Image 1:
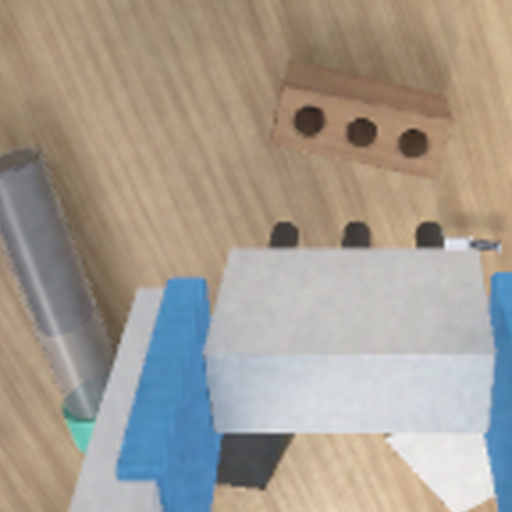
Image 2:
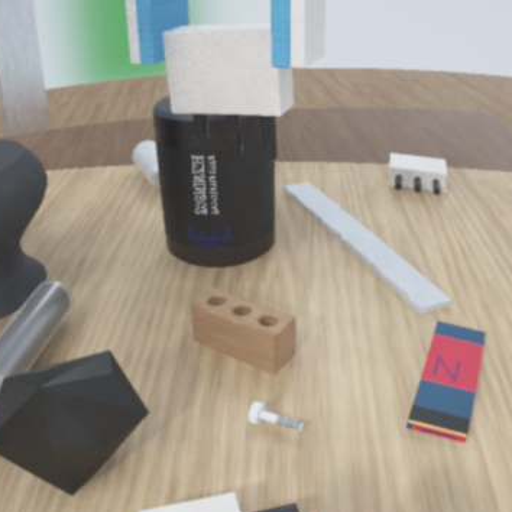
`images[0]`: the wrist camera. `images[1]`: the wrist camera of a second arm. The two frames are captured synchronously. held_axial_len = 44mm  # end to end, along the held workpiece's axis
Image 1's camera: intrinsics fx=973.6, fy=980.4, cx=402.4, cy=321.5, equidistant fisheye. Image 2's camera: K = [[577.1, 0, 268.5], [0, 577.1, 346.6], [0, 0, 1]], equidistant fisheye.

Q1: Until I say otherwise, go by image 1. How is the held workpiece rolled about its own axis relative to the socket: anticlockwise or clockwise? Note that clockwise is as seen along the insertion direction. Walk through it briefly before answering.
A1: Across its tip, its midline runs from [272, 233] to [442, 233]
Matched to the socket, that would run from [273, 215] to [438, 252]
So it's rolled about 14° anticlockwise
=> anticlockwise

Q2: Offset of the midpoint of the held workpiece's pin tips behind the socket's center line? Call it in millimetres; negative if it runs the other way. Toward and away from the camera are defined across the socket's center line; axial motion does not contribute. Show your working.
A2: Image 1: tip at [357, 233], socket at [361, 133]
Image 2: tip at [236, 155], socket at [241, 309]
Let g be the gap along the axis, d the offset away from image 1's camera, and s the offset to the right in image 1
s ≈ -1.7 mm
In image 1 it looks 16.5 mm out along the axis: 0.37 g + 0.93 d + 0.01 s = 16.5
In image 2 it looks 51.5 mm out along the axis: 0.82 g - 0.53 d - 0.21 s = 51.5
Solving: g = 58.7 mm, d = -5.6 mm
=> -5.6
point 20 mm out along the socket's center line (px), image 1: [363, 169]
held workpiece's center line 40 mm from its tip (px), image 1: [350, 379]
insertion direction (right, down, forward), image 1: [-0.06, -0.54, 0.84]
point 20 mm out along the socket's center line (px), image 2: [239, 263]
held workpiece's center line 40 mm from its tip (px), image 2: [226, 37]
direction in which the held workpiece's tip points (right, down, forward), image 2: [0.05, 0.78, 0.63]
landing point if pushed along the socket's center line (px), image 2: [242, 300]
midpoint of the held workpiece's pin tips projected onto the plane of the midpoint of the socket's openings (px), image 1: [352, 110]
